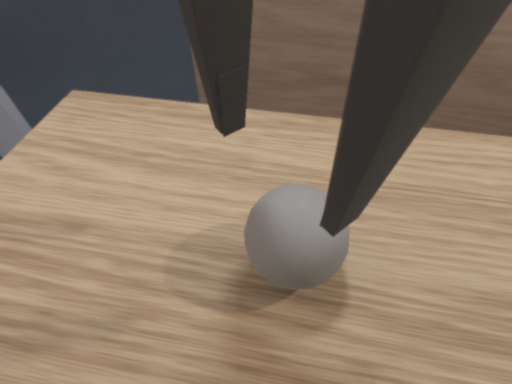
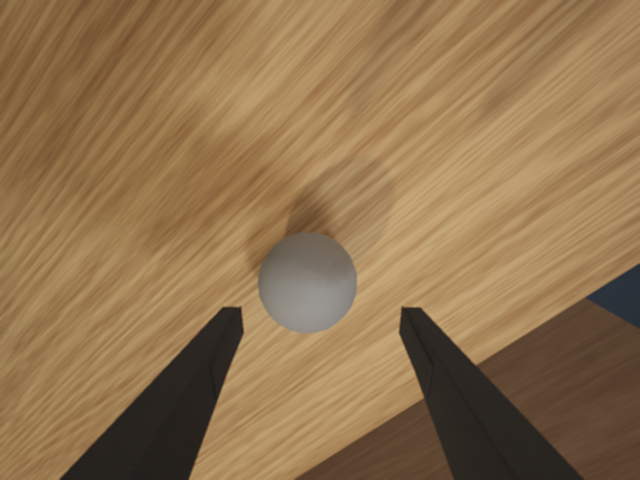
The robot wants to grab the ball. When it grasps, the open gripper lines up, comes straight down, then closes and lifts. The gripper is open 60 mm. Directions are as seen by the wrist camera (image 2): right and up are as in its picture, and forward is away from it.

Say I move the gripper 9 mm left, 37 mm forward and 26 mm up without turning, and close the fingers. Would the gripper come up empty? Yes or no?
Yes

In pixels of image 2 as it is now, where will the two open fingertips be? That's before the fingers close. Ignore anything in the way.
[245, 248] and [362, 248]

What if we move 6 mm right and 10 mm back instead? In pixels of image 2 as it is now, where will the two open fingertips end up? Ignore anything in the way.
[251, 328] and [425, 328]

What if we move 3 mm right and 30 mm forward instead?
[265, 301] and [387, 302]
